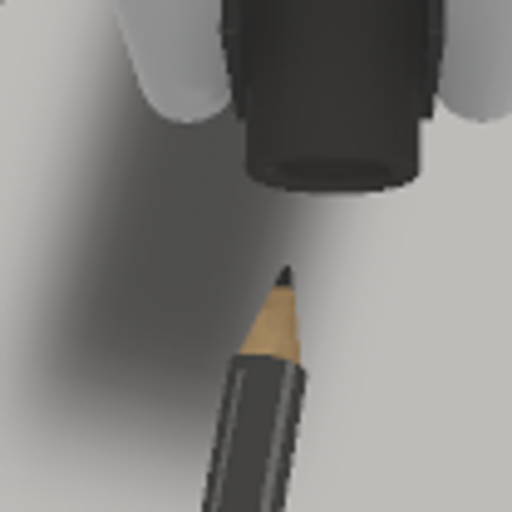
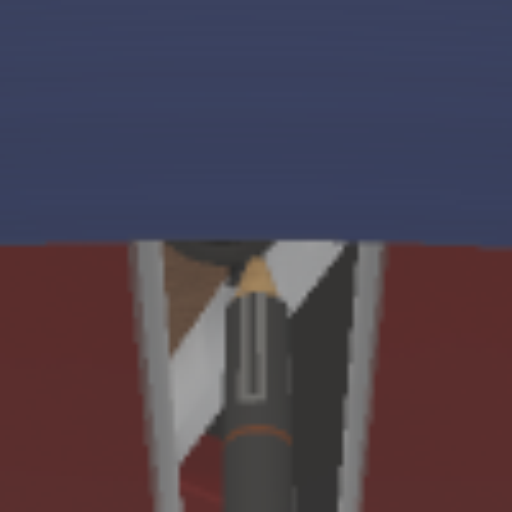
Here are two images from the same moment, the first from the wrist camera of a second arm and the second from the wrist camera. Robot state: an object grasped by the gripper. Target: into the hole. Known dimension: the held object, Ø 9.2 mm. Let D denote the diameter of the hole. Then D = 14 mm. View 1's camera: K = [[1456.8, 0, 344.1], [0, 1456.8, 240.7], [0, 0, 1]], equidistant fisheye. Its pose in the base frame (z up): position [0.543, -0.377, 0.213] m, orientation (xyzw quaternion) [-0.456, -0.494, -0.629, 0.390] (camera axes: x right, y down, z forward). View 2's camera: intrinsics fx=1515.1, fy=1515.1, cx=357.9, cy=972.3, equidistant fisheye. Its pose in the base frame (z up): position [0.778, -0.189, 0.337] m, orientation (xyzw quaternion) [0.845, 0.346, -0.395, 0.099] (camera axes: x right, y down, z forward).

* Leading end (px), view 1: (287, 266)
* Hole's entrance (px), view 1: (332, 175)
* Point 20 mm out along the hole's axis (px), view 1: (330, 343)
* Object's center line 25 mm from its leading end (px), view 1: (250, 468)
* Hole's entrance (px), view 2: (220, 210)
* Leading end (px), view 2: (257, 249)
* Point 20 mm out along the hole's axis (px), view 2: (215, 279)
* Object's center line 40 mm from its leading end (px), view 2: (257, 466)
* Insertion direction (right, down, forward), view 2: [-0.03, -0.86, 0.52]
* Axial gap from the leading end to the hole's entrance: 10.7 mm
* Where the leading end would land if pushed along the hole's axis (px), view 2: (258, 213)
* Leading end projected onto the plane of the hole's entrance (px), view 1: (288, 179)

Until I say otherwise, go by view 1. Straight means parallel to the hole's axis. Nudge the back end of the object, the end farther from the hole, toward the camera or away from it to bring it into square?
Away from it

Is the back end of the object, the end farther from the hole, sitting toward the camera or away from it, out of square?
Toward the camera

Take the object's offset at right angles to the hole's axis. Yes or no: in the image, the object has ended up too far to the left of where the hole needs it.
Yes

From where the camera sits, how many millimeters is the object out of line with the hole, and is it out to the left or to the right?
5.2 mm, to the left

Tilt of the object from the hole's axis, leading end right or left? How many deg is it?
Right, 9°

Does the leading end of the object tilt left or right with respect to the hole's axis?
Right

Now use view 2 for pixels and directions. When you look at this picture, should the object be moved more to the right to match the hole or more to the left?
left

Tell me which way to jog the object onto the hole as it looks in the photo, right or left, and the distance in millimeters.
Left, 5.7 millimeters

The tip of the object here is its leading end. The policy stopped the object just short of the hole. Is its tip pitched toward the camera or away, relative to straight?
Its tip is pitched toward the camera.

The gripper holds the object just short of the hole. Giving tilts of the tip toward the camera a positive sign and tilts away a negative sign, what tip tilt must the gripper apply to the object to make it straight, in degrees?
-15°
